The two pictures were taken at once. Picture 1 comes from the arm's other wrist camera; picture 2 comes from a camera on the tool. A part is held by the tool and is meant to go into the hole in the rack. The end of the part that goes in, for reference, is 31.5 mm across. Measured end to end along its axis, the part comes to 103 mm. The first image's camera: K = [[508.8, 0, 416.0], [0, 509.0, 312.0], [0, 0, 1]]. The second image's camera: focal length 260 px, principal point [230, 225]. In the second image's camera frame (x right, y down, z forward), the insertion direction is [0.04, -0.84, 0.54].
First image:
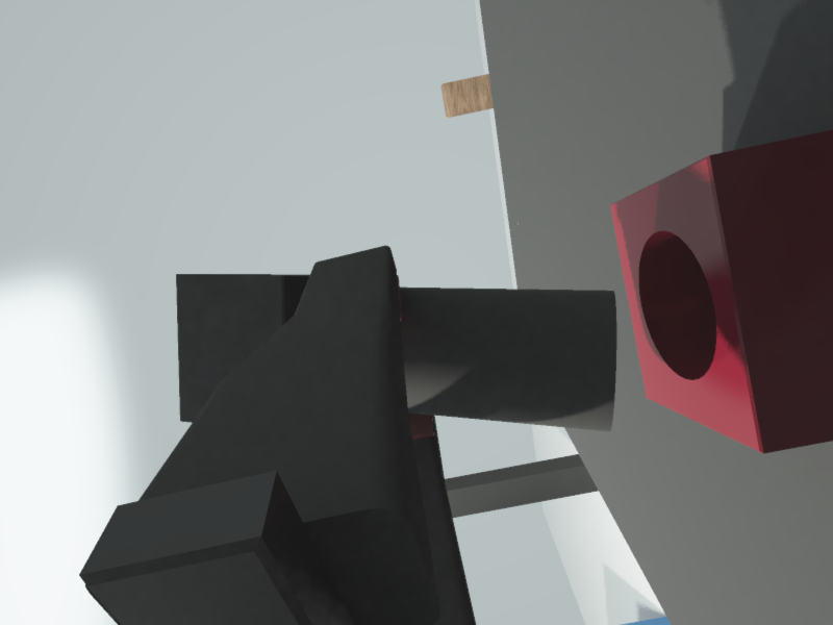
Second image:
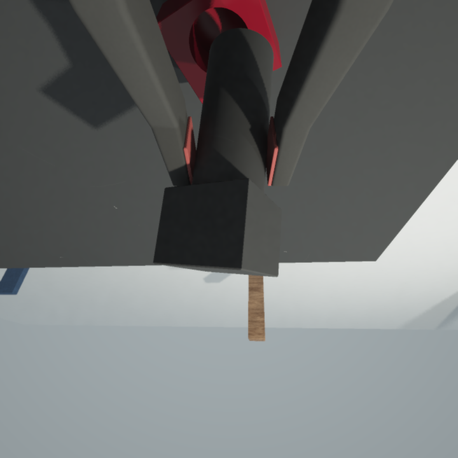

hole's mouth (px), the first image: [672, 305]
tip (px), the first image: [611, 360]
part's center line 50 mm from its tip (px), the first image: [401, 349]
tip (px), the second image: [241, 58]
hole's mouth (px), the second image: [220, 45]
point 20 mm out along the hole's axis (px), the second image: [217, 65]
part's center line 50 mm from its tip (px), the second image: [231, 151]
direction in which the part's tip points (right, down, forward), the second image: [0.09, -0.97, 0.21]
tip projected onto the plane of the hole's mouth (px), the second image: [241, 45]
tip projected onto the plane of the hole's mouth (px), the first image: [669, 349]
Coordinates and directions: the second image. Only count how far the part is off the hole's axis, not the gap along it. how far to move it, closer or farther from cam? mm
farther, 1.0 mm
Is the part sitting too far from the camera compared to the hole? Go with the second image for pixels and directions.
No
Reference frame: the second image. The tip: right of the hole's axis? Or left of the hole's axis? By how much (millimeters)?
right, 11.2 mm
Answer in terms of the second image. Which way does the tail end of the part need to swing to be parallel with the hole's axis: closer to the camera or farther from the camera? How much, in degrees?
closer, 20°
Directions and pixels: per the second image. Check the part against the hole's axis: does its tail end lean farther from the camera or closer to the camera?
farther
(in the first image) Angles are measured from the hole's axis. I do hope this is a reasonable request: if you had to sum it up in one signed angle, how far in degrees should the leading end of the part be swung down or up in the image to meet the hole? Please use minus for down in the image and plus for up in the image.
+14°
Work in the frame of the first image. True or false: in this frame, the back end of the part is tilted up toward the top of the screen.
True
